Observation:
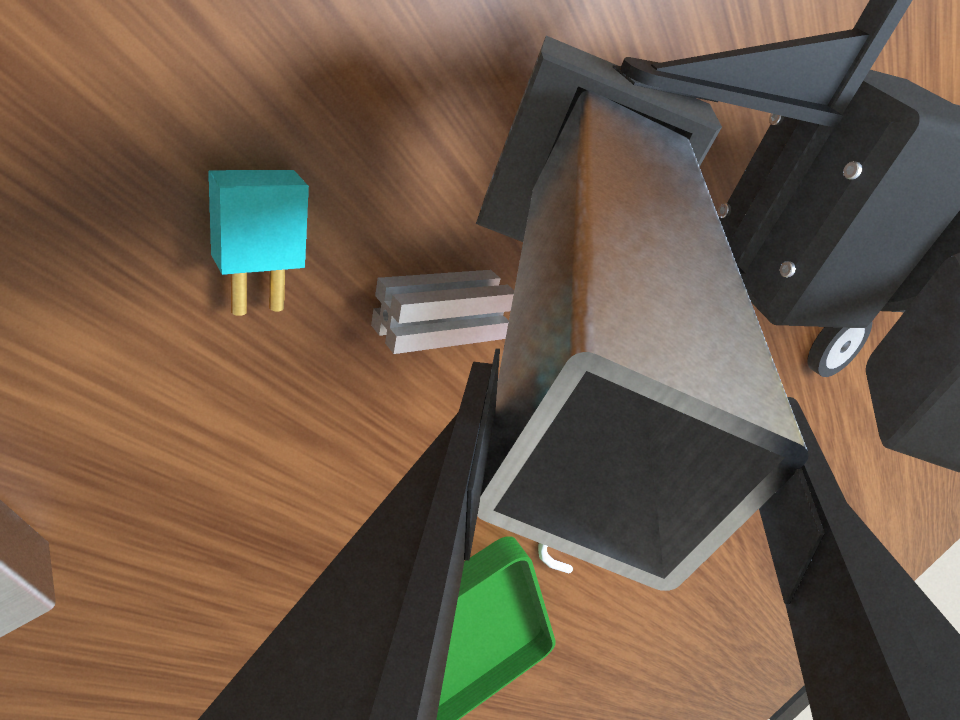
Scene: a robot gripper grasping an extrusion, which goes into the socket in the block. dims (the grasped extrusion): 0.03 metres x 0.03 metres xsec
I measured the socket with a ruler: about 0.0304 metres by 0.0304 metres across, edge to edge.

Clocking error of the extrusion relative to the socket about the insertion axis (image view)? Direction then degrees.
CW 4 deg
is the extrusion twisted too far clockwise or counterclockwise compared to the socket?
clockwise
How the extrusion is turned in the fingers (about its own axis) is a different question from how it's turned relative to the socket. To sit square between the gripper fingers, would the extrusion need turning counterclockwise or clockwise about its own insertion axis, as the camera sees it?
Counterclockwise
